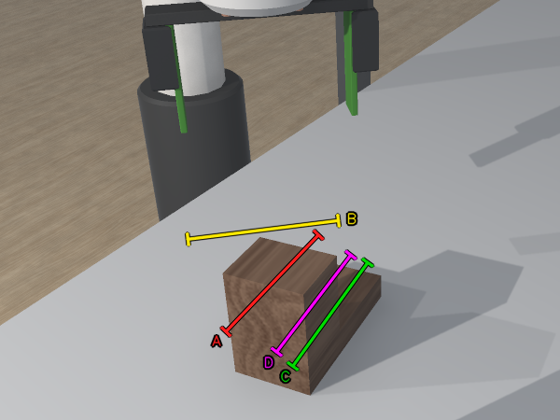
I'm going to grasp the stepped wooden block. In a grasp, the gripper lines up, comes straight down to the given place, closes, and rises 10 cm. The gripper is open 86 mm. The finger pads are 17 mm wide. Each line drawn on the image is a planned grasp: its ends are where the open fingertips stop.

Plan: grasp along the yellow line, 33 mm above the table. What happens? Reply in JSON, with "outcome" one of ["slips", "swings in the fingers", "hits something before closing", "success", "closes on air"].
{"outcome": "closes on air"}
